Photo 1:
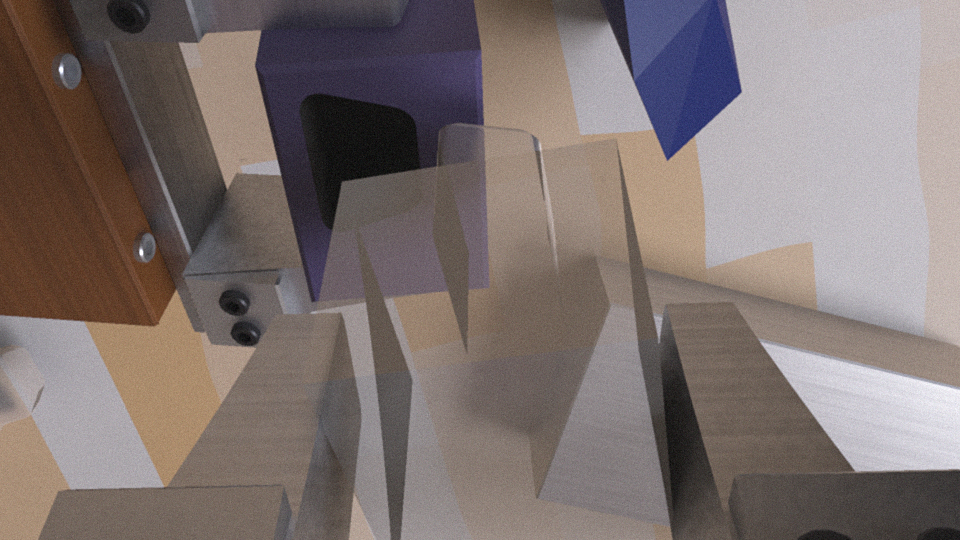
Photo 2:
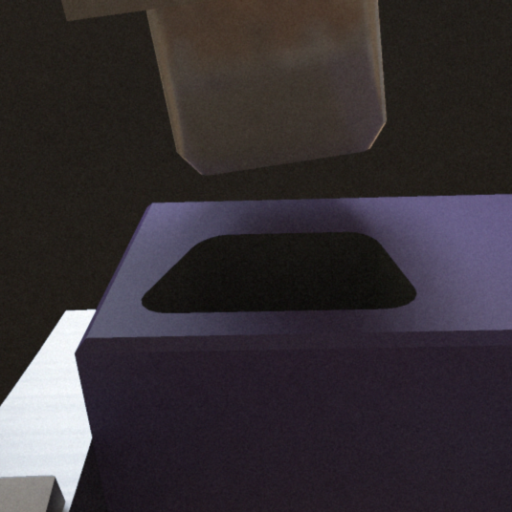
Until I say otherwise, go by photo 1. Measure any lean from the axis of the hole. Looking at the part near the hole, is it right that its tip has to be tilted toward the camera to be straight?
Yes
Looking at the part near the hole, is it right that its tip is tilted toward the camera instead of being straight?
No
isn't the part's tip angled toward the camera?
no
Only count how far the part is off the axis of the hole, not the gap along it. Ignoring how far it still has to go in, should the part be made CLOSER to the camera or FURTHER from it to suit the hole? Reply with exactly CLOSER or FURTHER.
FURTHER
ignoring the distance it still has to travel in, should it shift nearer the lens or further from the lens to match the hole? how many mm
further from the lens, 1.3 mm
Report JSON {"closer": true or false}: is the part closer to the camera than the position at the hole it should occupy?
{"closer": true}
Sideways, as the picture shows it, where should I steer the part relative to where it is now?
Further left
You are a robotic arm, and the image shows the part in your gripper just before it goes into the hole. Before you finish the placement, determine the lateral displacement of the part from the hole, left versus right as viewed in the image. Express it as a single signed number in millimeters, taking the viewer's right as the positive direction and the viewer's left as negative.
+18.3 mm
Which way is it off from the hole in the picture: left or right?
Right
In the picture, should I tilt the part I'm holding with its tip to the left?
Yes
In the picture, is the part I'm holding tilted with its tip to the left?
No
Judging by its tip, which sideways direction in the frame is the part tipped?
Right
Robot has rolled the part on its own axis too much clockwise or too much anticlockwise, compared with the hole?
anticlockwise
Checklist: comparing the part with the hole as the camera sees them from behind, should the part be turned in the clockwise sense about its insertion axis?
Yes
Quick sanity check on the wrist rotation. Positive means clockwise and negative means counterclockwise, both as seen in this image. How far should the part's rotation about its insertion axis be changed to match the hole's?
9°
